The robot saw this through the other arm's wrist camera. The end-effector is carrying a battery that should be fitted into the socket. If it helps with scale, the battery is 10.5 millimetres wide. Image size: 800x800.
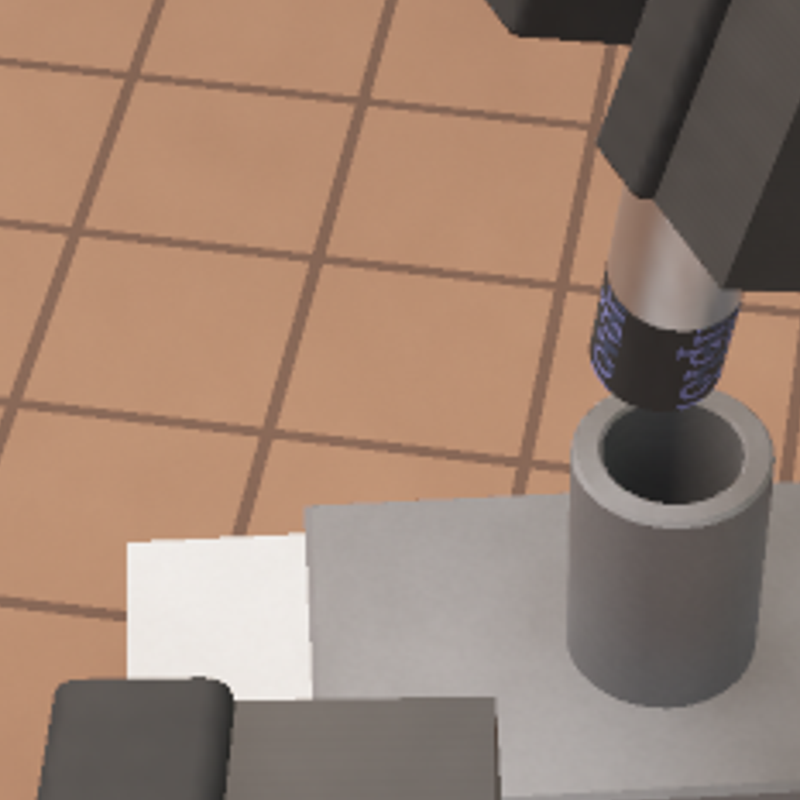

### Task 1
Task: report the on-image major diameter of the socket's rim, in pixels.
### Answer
143 px
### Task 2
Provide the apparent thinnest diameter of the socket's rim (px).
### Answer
102 px
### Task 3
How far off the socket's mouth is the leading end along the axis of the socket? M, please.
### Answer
0.0073 m
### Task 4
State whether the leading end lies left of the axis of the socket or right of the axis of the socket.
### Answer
Left
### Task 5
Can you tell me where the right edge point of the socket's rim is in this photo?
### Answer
(744, 454)
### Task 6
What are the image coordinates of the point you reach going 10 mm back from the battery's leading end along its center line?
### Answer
(674, 281)
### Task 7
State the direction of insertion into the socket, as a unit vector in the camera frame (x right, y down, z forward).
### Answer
[-0.03, 0.60, 0.80]
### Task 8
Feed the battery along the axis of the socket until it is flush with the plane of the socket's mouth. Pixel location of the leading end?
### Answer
(651, 424)
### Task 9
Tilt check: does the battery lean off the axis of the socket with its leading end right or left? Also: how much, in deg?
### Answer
Left, 6 degrees
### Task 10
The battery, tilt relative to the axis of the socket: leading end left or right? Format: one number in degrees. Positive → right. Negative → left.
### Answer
-6
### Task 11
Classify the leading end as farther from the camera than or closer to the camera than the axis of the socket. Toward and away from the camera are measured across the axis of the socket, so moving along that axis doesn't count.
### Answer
Farther
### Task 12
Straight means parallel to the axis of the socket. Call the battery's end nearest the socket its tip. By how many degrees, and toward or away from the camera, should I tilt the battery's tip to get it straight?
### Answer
12 degrees, toward the camera.
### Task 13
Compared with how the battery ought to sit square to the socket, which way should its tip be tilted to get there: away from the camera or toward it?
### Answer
Toward it
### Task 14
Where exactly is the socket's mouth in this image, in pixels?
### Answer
(673, 449)
